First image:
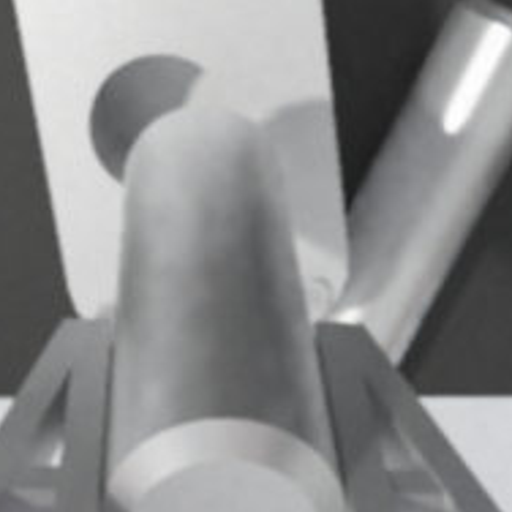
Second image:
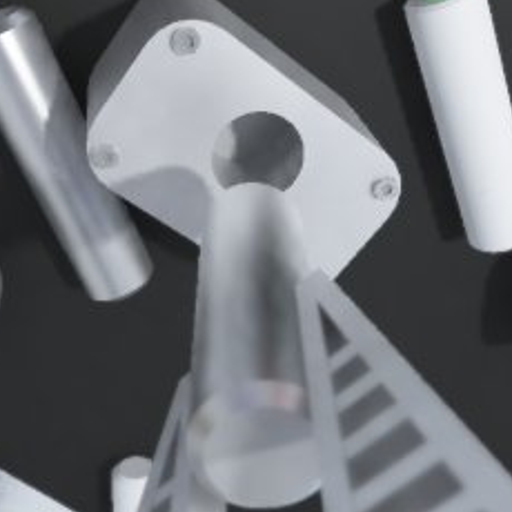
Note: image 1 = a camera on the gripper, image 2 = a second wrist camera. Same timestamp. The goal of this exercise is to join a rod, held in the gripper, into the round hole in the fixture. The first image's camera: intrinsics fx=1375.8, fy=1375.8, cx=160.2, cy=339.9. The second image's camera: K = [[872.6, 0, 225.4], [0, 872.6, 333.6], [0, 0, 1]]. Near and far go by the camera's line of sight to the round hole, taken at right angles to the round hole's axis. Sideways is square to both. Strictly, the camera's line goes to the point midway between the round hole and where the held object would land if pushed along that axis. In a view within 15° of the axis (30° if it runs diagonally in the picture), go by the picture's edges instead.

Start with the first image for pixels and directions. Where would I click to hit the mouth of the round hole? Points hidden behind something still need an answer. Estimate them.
(160, 126)
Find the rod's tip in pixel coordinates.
(202, 173)
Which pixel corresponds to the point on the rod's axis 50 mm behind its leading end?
(215, 405)
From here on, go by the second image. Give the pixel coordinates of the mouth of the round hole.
(258, 157)
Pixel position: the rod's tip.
(251, 226)
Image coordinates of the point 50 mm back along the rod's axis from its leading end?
(259, 372)
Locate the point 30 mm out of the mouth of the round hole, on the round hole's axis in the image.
(285, 221)
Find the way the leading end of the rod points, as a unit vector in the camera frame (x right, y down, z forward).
[0.01, -0.48, 0.88]
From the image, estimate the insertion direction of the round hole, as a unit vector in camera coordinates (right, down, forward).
[-0.13, -0.53, 0.84]
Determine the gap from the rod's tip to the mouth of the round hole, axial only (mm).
22.7 mm
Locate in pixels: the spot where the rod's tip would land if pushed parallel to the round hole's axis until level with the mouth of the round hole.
(234, 177)
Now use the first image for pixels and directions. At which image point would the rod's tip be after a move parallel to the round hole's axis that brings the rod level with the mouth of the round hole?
(208, 130)
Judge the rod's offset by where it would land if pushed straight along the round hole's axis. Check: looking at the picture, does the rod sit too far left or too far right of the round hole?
Too far right
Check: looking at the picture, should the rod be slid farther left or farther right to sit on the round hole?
Farther left
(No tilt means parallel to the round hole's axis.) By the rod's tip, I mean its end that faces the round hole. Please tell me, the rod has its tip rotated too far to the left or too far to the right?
Too far to the left.
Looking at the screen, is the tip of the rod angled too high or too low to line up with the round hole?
Too high
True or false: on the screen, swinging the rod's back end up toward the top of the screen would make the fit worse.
False
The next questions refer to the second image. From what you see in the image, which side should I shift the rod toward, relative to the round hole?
The right
